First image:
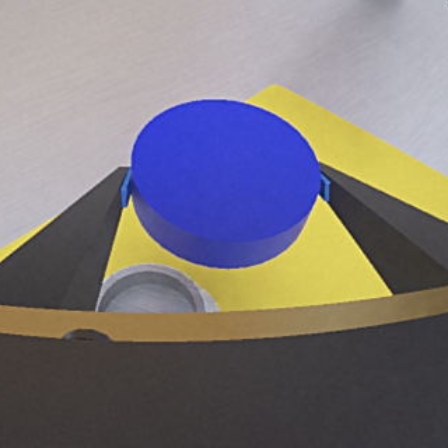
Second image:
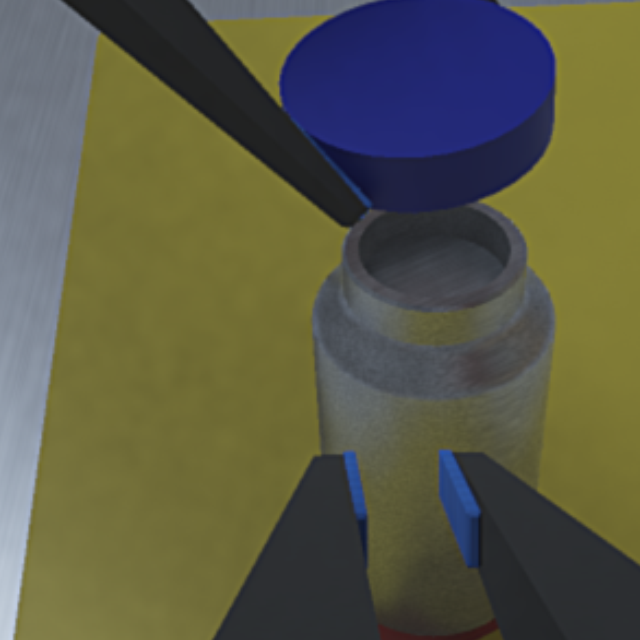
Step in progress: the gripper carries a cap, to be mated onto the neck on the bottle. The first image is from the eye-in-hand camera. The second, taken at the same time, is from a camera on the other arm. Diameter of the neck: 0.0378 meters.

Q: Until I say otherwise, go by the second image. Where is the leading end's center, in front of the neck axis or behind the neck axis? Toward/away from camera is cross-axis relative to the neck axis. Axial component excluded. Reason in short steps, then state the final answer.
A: The second image: leading end at (418, 125), neck at (433, 247)
The first image: leading end at (221, 191), neck at (146, 313)
Let g be the gap along the axis, d the offset away from the second image's camera, and s the offset to the right in the second image
s ≈ -3.1 mm
In the second image it looks 20.1 mm out along the axis: 0.77 g + 0.64 d + 0.01 s = 20.1
In the first image it looks 23.1 mm across the axis (right is positive): -0.91 d - 0.42 s = 23.1
Solving: g = 46.1 mm, d = -24.0 mm
Answer: in front
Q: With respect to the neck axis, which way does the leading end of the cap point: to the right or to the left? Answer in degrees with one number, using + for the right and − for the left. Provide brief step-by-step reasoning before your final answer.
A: Leading end at (418, 125)
10 mm back along its center line: (415, 75)
If it were straight, that would be at (419, 73)
The difference has a component of 3.4 px to the left
At about 6.29 px/mm, that's 3.4 / 6.29 = 0.5 mm
Its back end leans asin(0.5 / 10) = 3° that way, so its leading end points to the right
Answer: 3
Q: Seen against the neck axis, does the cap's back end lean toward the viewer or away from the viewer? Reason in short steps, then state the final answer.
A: Leading end at (418, 125)
10 mm back along its center line: (415, 75)
If it were straight, that would be at (419, 73)
The difference has a component of 2.3 px toward the viewer
At about 3.34 px/mm, that's 2.3 / 3.34 = 0.7 mm
Its back end leans asin(0.7 / 10) = 4° that way, so its leading end points away from the viewer
Answer: toward
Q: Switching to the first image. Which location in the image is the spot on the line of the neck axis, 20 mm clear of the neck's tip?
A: (141, 284)
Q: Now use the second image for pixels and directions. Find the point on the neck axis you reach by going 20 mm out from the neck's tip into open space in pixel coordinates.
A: (435, 167)
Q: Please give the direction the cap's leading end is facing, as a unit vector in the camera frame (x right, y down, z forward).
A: [0.13, 0.69, 0.71]
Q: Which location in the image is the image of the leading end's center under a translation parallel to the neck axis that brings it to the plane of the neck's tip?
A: (416, 327)
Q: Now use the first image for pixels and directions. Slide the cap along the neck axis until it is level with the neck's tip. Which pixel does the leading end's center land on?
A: (213, 280)
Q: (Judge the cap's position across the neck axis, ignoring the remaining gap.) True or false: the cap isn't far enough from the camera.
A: False
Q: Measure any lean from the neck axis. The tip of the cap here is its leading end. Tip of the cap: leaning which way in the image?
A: Left
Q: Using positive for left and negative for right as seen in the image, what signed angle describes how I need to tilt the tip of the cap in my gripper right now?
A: -5°
